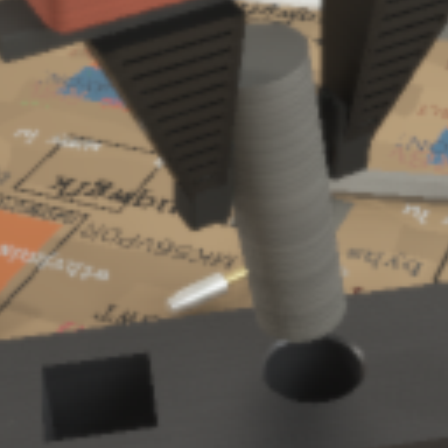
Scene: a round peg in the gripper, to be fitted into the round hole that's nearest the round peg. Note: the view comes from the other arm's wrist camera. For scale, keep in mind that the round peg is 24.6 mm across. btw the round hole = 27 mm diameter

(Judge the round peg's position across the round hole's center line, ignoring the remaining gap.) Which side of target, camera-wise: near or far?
Far.
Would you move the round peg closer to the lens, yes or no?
Yes
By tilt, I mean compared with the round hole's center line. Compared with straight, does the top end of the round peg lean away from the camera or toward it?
toward
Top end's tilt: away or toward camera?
toward
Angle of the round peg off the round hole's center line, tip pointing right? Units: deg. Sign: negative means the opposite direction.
6
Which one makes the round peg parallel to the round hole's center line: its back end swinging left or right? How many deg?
Right, 6°
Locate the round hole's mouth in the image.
(313, 366)
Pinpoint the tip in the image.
(300, 307)
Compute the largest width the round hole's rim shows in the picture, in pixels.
98 px
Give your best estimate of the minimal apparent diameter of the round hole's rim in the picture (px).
66 px
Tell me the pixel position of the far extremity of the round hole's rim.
(312, 334)
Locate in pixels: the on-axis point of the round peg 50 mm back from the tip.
(275, 167)
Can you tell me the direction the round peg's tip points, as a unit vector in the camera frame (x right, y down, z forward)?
[0.16, 0.73, 0.67]
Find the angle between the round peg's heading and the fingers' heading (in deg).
11°
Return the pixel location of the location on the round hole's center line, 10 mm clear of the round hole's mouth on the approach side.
(312, 338)
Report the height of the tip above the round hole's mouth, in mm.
17 mm
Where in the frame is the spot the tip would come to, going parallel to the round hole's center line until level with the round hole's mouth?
(301, 354)
